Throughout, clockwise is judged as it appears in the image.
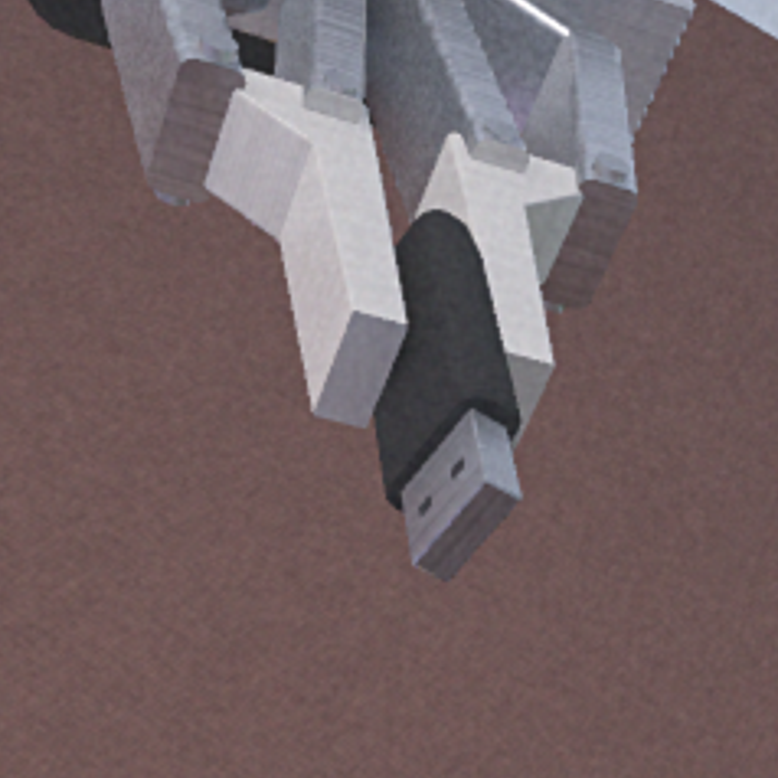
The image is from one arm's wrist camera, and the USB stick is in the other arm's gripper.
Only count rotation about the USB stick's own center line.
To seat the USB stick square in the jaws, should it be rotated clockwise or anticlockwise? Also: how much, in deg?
Anticlockwise, 15°
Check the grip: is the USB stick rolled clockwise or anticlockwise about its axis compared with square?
Clockwise
